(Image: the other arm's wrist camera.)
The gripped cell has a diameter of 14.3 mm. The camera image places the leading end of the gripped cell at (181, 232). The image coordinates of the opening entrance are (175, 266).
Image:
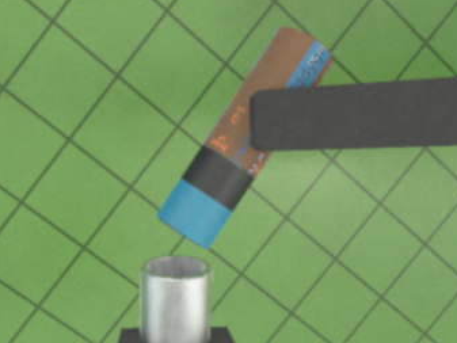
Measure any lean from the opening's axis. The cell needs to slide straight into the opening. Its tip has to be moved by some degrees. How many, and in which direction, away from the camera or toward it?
12 degrees, away from the camera.
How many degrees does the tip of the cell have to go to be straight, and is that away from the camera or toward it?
12°, away from the camera
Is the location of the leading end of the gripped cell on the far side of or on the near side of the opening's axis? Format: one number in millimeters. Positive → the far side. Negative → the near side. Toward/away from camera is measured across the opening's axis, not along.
-13.0
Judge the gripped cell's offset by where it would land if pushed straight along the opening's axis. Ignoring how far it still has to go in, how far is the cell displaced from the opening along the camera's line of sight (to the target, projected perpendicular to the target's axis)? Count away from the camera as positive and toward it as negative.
-13.0 mm
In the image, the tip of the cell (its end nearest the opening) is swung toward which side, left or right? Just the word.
left
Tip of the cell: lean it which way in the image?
Right
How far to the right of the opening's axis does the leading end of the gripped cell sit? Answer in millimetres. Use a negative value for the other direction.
+1.3
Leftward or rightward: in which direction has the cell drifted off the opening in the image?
Rightward
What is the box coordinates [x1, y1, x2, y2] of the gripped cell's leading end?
[155, 215, 207, 250]
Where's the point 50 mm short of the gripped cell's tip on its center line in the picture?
(306, 44)
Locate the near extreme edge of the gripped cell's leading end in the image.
(184, 237)
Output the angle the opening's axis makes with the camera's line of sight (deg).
70°
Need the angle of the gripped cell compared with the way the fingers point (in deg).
54°
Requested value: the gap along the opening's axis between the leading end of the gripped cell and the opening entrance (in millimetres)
13.1 mm
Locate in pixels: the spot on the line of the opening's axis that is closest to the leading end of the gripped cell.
(176, 217)
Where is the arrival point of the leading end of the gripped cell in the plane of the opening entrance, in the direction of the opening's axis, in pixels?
(180, 285)
